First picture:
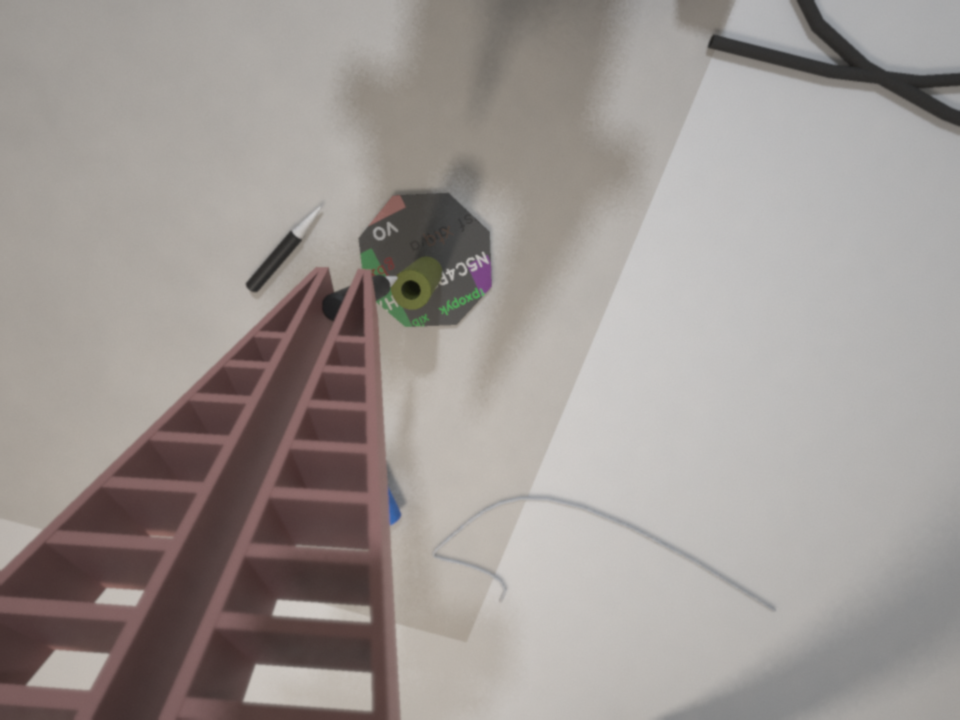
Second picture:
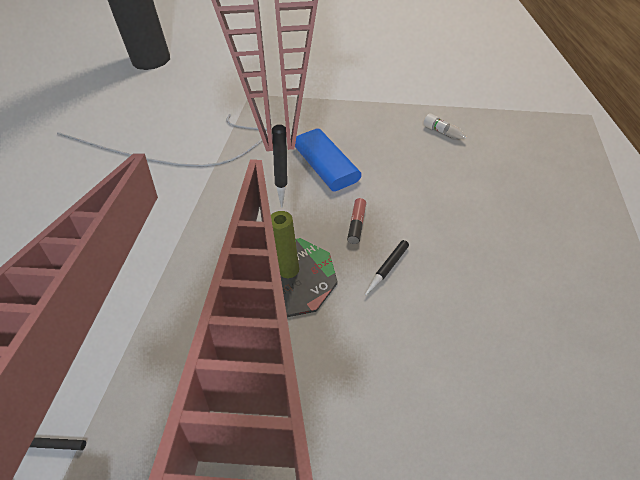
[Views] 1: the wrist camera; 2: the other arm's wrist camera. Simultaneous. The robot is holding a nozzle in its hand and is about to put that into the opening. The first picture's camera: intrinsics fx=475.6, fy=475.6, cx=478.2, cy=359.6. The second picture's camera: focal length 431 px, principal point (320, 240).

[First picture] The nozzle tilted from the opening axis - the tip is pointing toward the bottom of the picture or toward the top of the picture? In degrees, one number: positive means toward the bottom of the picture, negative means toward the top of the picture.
0

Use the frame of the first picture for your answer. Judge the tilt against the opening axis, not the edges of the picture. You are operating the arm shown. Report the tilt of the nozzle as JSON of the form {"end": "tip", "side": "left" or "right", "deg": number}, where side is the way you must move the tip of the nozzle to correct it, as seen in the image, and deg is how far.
{"end": "tip", "side": "left", "deg": 5}

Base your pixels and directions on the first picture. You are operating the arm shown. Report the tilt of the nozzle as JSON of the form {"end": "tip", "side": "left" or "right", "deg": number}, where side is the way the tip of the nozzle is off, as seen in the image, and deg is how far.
{"end": "tip", "side": "right", "deg": 5}

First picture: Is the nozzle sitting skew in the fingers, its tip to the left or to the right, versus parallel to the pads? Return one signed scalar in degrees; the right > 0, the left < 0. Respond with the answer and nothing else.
3

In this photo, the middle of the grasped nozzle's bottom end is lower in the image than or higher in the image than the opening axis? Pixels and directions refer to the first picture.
higher

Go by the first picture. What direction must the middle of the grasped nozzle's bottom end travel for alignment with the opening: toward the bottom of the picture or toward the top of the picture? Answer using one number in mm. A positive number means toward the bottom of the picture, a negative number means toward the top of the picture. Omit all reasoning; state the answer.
7.7
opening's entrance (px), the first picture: (410, 290)
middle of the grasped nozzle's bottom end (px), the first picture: (395, 278)
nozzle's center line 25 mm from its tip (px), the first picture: (375, 287)
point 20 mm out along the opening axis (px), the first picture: (403, 298)
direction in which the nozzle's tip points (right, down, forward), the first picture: [0.10, -0.29, 0.95]
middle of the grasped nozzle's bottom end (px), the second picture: (281, 207)
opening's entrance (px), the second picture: (280, 219)
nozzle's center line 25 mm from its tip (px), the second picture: (280, 177)
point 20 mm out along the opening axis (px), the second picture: (276, 198)
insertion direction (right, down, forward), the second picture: [0.04, 0.63, 0.77]
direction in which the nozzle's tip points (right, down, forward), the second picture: [-0.05, 0.64, 0.77]
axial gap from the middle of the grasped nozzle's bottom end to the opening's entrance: 19.5 mm
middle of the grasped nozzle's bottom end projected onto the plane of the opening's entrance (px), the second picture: (284, 227)
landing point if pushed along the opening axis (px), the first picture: (404, 271)
